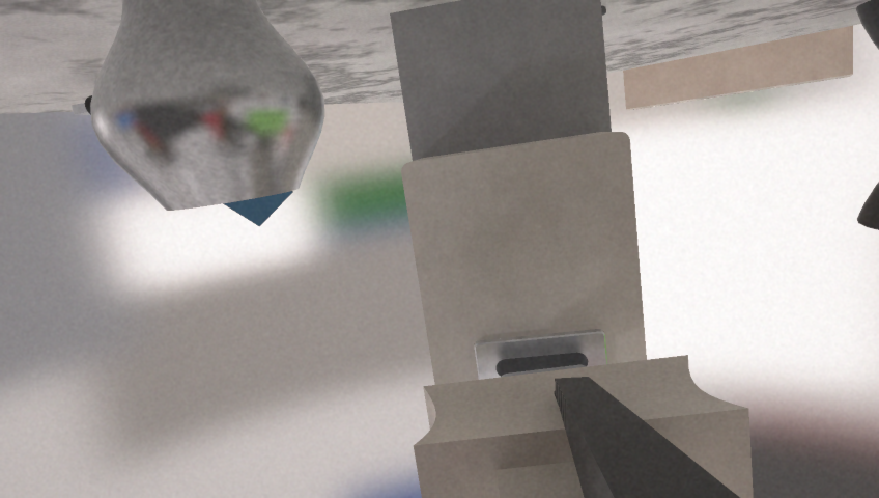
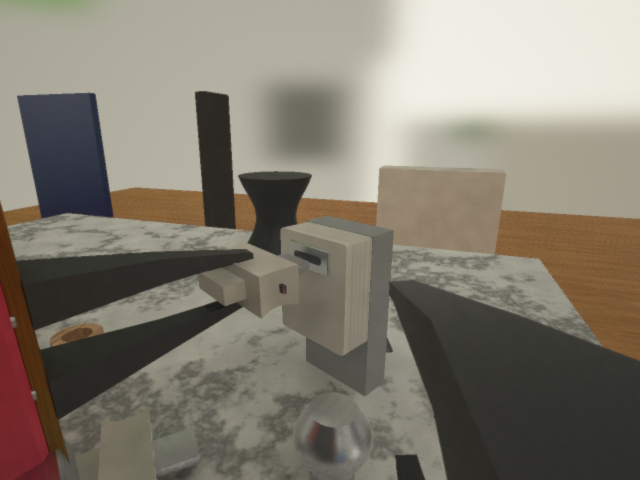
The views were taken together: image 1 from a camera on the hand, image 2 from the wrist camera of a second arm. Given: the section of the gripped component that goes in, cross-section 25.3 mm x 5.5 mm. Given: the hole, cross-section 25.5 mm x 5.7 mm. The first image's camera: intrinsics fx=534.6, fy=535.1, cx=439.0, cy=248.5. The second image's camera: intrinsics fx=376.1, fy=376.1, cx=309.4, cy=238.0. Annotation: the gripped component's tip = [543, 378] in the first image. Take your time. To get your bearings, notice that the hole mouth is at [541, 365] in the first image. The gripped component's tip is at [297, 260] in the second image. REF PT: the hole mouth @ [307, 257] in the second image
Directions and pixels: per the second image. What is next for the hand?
Swing the gripped component's rear end 4 degrees closer to the camera, pivoting on its tip. Then slide it straight in.
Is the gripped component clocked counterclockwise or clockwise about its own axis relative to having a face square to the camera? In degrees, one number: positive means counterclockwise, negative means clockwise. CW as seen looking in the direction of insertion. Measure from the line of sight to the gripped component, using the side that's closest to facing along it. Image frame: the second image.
-25
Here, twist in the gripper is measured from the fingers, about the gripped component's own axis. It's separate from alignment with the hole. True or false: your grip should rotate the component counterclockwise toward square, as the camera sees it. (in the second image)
False
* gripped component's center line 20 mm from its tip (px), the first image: [557, 414]
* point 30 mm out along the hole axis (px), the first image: [551, 421]
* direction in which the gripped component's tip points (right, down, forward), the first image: [0.04, -0.17, 0.98]
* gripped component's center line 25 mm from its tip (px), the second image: [264, 271]
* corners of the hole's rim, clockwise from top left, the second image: [294, 249], [321, 258], [320, 266], [294, 257]
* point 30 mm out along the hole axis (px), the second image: [271, 269]
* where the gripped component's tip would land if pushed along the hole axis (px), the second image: [307, 257]
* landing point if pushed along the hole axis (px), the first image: [541, 364]
